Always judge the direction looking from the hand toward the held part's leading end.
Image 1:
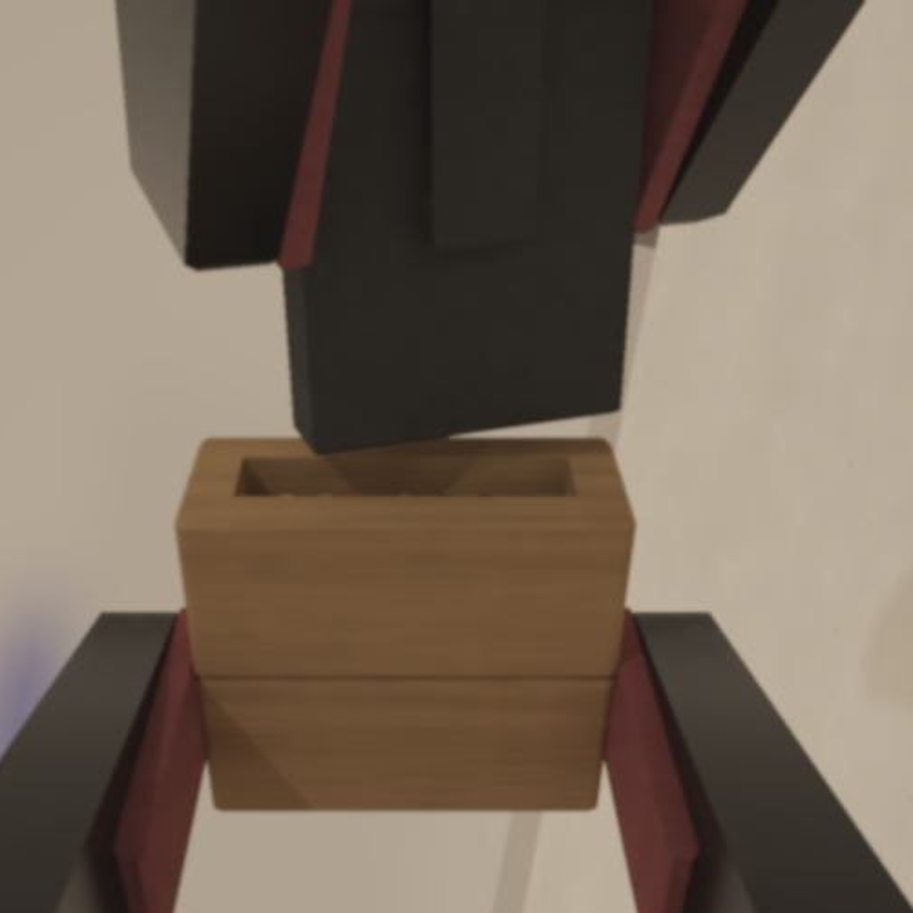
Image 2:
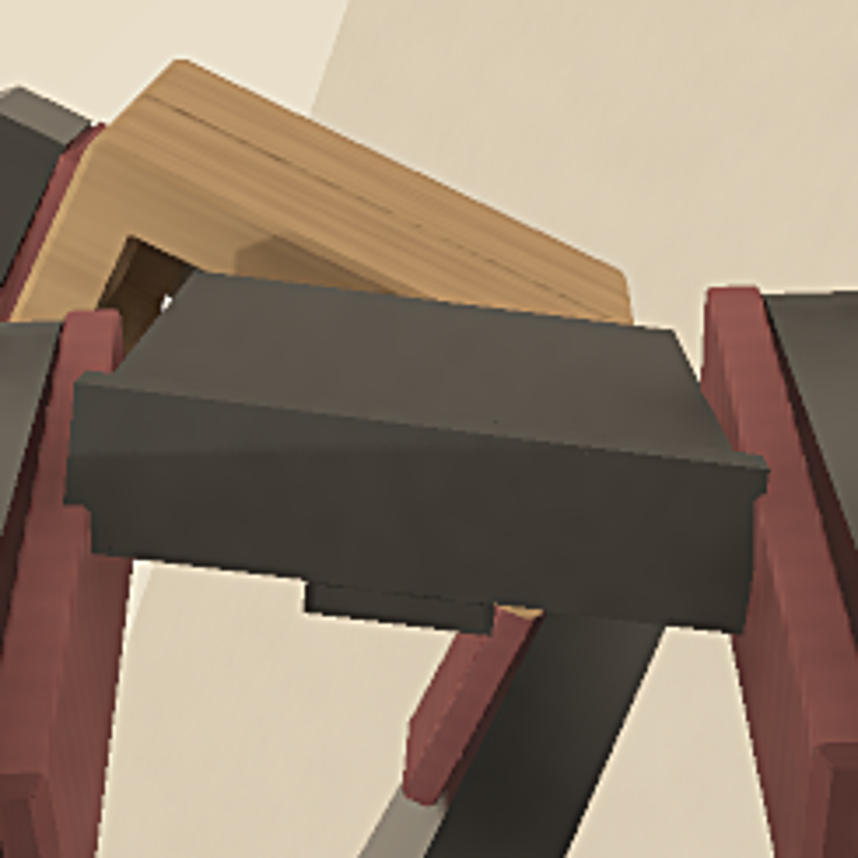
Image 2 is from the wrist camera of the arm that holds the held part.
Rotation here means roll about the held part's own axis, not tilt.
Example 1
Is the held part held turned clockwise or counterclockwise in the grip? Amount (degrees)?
clockwise, 9°

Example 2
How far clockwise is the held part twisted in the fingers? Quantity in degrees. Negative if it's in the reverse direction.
9
